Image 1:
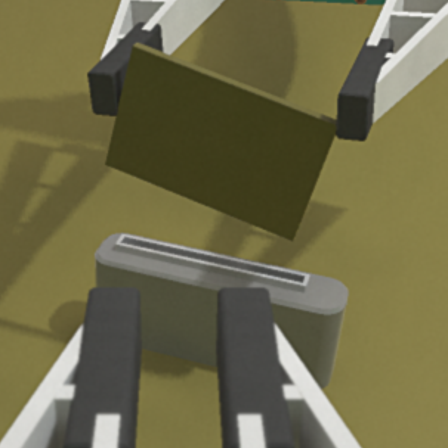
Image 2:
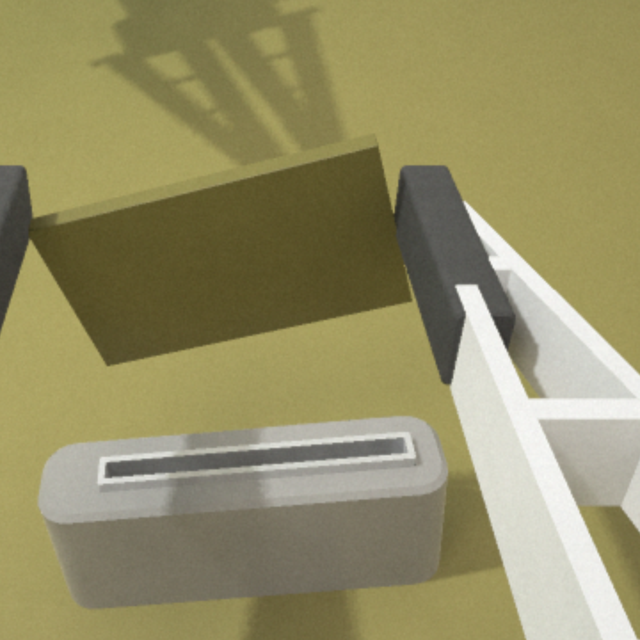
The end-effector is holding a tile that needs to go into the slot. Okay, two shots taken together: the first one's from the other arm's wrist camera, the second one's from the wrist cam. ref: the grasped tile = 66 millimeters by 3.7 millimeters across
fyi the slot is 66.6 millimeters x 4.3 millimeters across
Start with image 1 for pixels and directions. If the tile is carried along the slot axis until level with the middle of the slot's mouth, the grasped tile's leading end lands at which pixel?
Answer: (194, 273)

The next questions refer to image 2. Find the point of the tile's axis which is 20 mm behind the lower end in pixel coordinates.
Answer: (228, 264)

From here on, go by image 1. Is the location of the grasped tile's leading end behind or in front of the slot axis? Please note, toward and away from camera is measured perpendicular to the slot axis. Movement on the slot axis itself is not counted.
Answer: in front

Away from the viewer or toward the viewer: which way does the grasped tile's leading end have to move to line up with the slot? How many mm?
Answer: 9 mm away

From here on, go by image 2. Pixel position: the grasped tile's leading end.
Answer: (254, 328)

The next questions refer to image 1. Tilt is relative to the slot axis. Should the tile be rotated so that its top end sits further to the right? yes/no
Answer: no

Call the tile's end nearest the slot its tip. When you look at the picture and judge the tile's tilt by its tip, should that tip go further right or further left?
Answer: The tip should go further right.

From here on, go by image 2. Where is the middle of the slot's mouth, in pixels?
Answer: (254, 457)

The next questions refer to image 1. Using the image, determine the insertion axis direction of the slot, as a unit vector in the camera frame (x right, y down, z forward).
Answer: [-0.04, 0.78, 0.62]

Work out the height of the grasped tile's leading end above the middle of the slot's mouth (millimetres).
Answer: 29

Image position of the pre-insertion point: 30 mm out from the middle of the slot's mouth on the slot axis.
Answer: (216, 184)

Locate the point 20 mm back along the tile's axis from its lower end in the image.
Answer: (216, 146)

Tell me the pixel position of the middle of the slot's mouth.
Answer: (211, 259)

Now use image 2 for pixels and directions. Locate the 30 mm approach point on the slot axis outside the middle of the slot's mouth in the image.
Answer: (244, 362)

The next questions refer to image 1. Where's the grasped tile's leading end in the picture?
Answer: (199, 200)

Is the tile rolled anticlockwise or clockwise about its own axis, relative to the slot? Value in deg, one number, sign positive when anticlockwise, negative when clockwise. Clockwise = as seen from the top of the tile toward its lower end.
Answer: -1.3

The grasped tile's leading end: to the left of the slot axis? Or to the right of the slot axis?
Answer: left

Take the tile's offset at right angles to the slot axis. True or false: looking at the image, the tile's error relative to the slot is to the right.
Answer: False

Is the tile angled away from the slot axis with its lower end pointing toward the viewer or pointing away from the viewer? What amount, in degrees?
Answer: 1.5° toward

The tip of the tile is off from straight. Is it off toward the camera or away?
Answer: toward

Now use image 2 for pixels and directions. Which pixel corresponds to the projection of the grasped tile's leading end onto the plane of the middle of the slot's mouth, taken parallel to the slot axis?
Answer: (263, 419)

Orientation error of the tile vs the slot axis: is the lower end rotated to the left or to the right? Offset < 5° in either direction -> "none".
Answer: right

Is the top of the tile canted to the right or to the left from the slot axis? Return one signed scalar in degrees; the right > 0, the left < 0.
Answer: -11.4
